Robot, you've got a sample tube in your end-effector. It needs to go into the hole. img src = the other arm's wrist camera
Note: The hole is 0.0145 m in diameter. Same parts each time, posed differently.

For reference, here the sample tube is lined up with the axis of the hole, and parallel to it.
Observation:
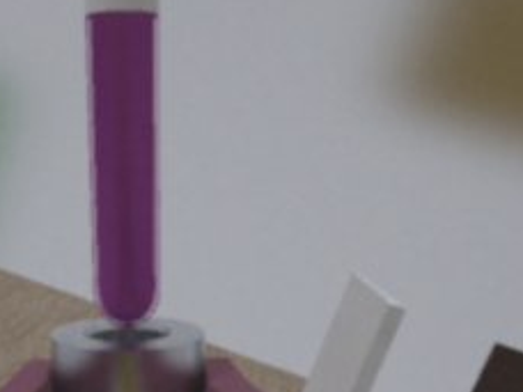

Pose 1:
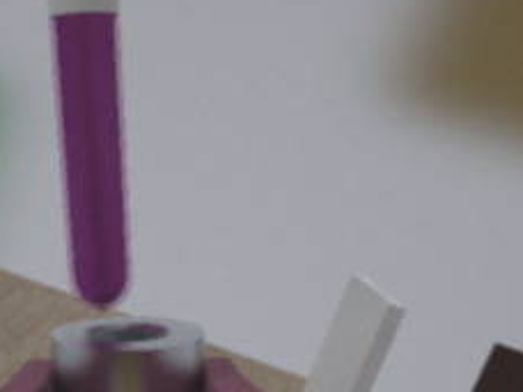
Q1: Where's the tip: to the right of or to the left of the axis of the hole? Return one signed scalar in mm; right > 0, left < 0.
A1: -5
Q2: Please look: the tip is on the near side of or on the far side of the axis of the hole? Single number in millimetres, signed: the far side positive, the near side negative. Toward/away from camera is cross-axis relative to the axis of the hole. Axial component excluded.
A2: 10

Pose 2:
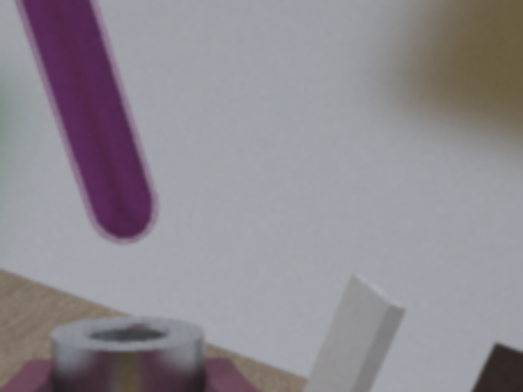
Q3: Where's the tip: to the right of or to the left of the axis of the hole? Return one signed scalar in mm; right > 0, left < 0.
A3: 1
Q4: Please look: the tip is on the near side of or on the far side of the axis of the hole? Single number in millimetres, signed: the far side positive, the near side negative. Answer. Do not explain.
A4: -6

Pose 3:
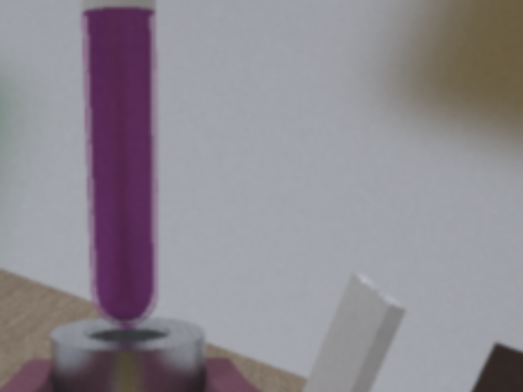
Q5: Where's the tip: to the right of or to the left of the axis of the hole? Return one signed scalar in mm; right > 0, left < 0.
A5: 0
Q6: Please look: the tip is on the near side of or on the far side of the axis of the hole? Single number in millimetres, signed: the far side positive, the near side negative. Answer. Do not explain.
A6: -1

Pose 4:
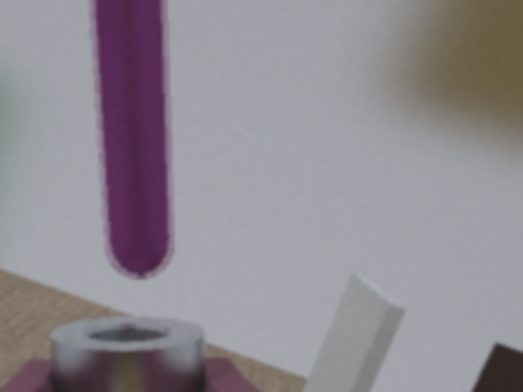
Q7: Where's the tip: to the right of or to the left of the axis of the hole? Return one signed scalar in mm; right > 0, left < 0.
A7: 3
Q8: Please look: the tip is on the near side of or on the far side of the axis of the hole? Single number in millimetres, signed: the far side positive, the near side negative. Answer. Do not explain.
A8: -3
